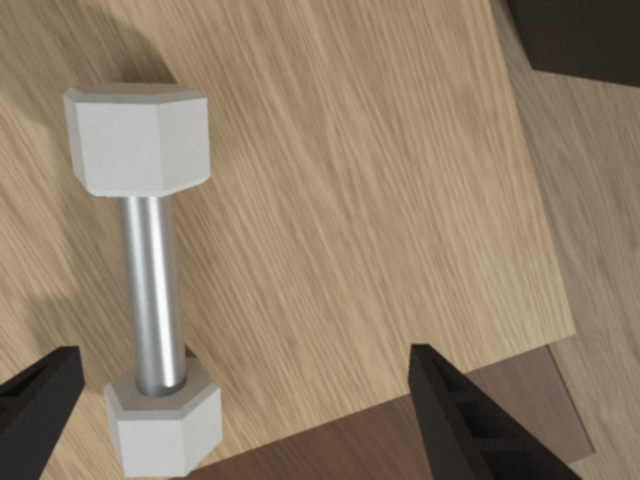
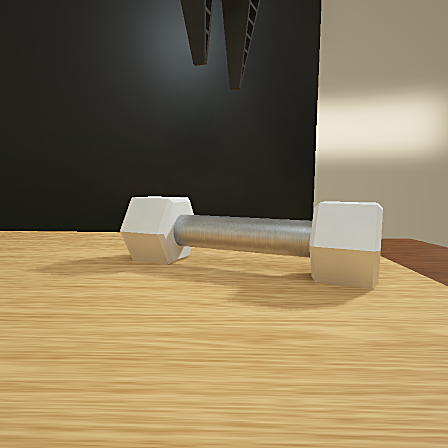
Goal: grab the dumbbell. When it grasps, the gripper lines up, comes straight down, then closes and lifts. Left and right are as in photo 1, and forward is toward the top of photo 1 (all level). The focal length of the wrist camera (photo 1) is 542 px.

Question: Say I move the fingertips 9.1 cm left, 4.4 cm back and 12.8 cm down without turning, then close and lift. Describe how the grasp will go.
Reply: A finger hits the dumbbell on the way in.

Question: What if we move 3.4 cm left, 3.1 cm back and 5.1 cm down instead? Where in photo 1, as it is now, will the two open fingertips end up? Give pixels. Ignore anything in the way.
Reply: (46, 357) and (267, 356)

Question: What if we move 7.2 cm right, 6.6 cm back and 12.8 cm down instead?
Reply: (354, 324) and (496, 324)
